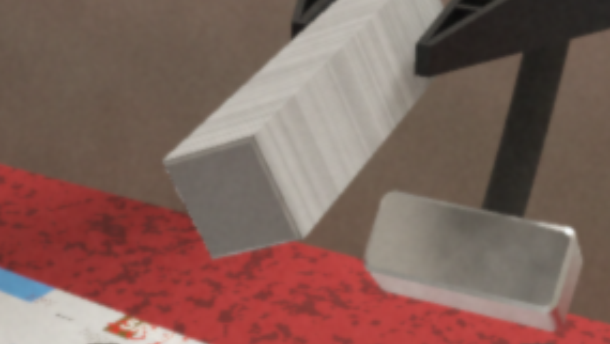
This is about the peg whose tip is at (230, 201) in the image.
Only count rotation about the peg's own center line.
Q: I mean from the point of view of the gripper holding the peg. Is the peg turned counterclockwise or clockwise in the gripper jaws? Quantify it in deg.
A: clockwise, 26°

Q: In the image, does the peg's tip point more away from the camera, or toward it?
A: toward
